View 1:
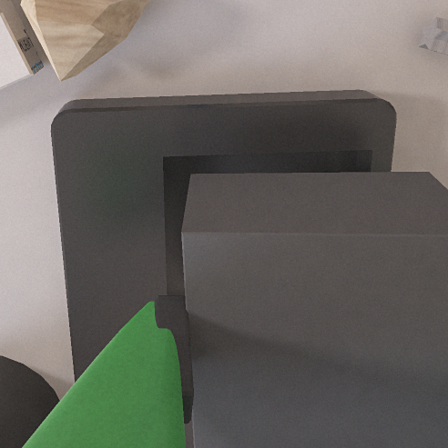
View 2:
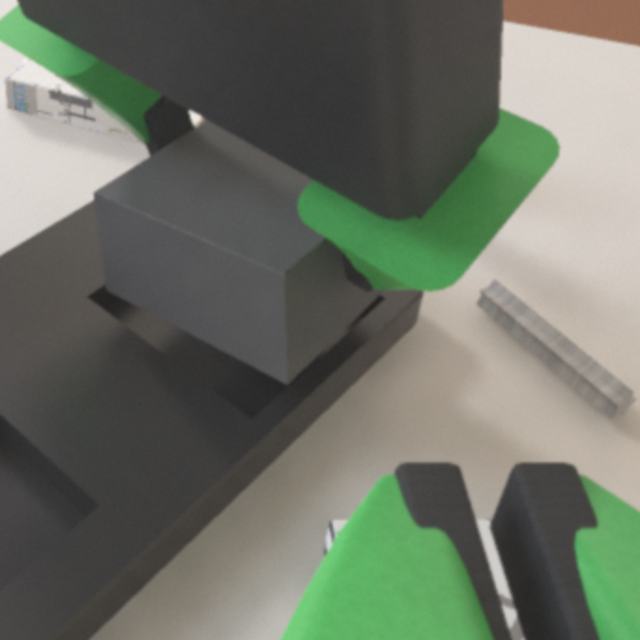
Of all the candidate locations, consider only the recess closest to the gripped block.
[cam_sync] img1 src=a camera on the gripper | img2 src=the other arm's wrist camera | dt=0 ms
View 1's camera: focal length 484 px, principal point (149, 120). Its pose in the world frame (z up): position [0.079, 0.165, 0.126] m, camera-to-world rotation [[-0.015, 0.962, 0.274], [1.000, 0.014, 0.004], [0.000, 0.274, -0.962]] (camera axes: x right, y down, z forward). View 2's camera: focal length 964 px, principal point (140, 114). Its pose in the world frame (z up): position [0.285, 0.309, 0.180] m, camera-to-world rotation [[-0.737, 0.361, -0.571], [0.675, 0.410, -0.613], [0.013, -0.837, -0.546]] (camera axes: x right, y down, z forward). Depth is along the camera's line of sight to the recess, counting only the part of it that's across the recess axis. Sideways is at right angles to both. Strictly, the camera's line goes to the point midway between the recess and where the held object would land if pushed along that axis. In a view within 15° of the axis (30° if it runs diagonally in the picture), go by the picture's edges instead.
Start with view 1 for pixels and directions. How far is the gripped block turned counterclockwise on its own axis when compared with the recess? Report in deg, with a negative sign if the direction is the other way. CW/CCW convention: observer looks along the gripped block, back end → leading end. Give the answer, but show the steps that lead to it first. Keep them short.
Across its leading end, its midline runs from (195, 269) to (418, 274)
Matched to the recess, that would run from (195, 266) to (417, 277)
So it's rolled about 2° counterclockwise
So: 2
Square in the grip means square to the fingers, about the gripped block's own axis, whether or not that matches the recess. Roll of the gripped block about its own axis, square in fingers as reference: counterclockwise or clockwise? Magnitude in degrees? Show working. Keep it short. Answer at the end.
Across its leading end, its midline runs from (195, 269) to (418, 274)
Square in the fingers, that would run from (195, 262) to (417, 280)
So it's rolled about 4° counterclockwise
So: 4° counterclockwise
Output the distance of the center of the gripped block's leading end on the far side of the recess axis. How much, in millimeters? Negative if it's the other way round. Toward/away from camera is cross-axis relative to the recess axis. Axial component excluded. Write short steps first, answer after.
View 1: leading end at (303, 271), recess at (264, 246)
View 2: leading end at (260, 275), recess at (236, 297)
Let g be the gap along the axis, d the offset away from view 1's camera, and s the offset to the right in view 1
s ≈ 6.0 mm
In view 1 it looks 8.8 mm out along the axis: 0.54 g + 0.84 d - 0.03 s = 8.8
In view 2 it looks 5.7 mm out along the axis: 0.73 g - 0.67 d - 0.14 s = 5.7
Solving: g = 11.8 mm, d = 3.1 mm
So: 3.1
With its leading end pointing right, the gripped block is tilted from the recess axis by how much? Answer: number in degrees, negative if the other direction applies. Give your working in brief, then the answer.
Leading end at (303, 271)
20 mm back along its center line: (318, 328)
If it were straight, that would be at (333, 327)
The difference has a component of 13.3 px left
At about 4.94 px/mm, that's 13.3 / 4.94 = 2.7 mm
Its back end leans asin(2.7 / 20) = 8° that way, so its leading end points right
So: 8
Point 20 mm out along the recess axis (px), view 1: (284, 292)
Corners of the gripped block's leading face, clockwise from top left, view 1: (190, 173), (428, 171), (409, 364), (199, 354)
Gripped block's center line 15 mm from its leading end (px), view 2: (258, 223)
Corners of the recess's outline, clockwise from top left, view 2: (86, 296), (224, 203), (386, 298), (251, 419)
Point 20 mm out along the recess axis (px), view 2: (242, 235)
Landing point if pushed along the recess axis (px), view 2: (256, 311)
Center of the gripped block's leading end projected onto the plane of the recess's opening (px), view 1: (289, 246)
